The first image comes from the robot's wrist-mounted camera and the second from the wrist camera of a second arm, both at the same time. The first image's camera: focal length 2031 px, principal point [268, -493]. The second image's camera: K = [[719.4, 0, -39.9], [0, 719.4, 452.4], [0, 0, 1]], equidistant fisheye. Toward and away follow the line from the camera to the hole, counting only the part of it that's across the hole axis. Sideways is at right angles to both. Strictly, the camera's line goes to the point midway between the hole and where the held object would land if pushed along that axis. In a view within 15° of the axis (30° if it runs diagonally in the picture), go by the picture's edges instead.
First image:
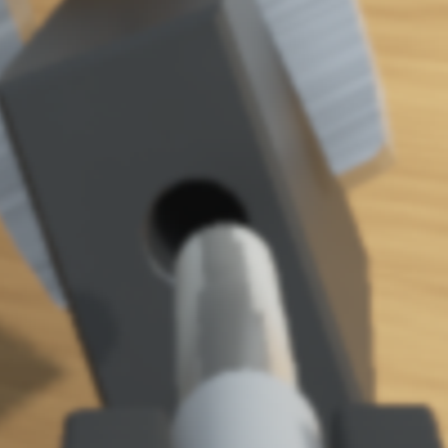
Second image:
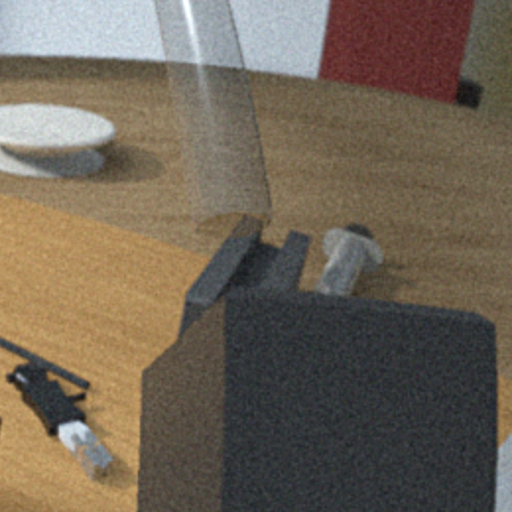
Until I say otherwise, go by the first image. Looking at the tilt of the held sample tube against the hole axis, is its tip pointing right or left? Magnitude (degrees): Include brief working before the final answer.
Tip at [224, 273]
30 mm back along its center line: [238, 395]
If it were straight, that would be at [201, 394]
The difference has a component of 36.0 px right
At about 13.5 px/mm, that's 36.0 / 13.5 = 2.7 mm
Its rear end leans asin(2.7 / 30) = 5° that way, so its tip points left
Answer: Left, 5°

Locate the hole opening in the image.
[196, 232]

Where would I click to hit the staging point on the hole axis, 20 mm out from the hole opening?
[180, 298]

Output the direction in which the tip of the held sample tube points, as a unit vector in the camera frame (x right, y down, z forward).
[-0.06, 0.07, 1.00]

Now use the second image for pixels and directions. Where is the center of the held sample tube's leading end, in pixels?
[233, 225]

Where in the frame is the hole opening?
[267, 336]

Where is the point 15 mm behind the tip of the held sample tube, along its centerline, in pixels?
[212, 101]

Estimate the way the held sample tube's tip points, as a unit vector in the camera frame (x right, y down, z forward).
[0.04, 1.00, -0.05]

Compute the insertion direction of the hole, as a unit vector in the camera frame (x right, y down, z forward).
[-0.04, 1.00, -0.01]

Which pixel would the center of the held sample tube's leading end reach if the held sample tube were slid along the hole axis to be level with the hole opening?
[235, 336]

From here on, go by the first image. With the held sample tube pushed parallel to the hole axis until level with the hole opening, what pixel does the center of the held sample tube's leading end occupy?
[231, 236]
